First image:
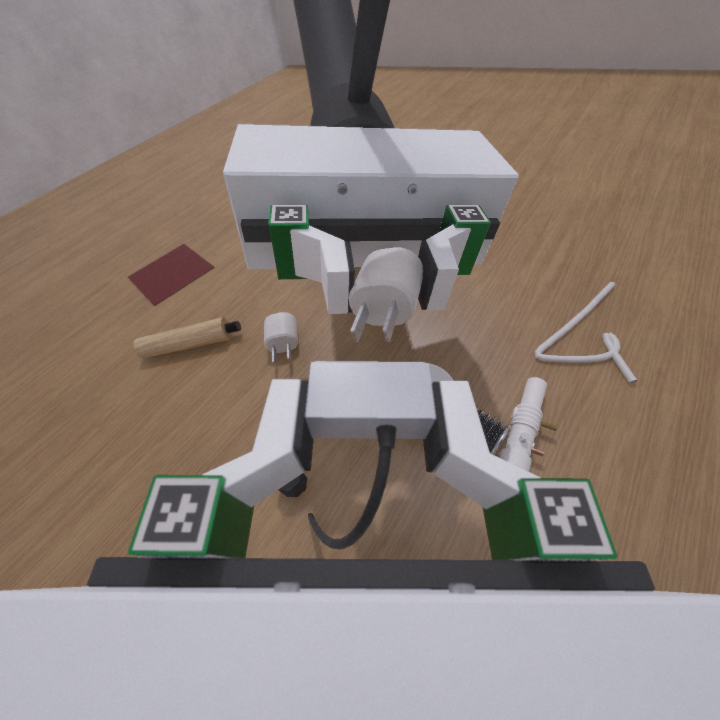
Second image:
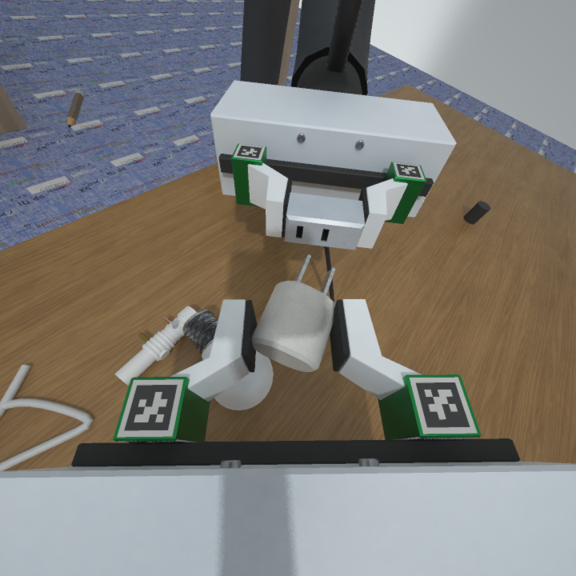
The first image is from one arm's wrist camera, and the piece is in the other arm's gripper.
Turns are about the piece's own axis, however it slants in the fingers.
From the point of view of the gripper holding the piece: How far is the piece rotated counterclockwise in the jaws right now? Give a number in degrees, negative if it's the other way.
-18.5
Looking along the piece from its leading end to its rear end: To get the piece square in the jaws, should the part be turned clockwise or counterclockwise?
Clockwise
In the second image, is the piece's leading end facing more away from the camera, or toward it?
Away
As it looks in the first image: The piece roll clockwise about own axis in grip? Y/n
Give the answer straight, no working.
No
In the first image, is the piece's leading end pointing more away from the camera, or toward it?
Toward
